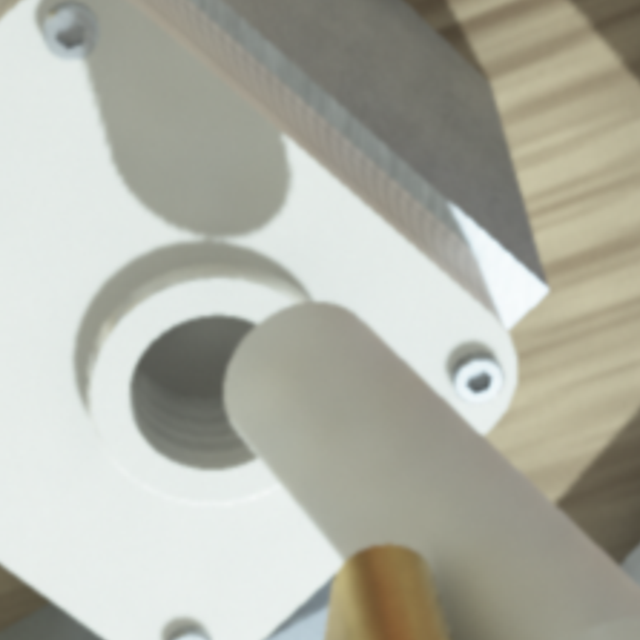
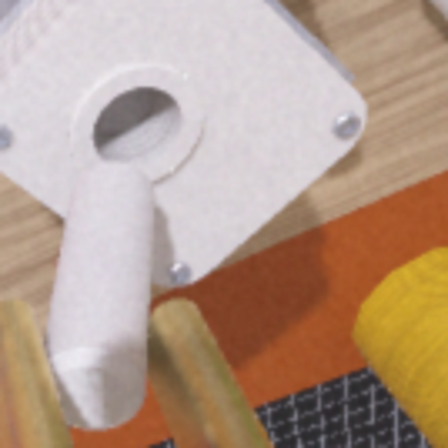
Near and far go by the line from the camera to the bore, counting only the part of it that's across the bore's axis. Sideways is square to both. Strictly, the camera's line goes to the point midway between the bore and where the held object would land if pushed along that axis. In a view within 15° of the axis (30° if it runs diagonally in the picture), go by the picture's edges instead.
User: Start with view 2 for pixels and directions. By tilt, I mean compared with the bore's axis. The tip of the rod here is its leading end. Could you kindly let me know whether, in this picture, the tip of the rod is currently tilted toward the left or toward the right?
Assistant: The tip is tilted toward the right.
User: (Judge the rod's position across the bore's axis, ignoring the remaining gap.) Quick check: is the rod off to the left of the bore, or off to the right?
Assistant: It's off to the left.
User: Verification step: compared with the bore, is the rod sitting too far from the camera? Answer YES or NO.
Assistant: YES
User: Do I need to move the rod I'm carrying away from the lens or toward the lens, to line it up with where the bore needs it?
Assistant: I need to move it toward the lens.
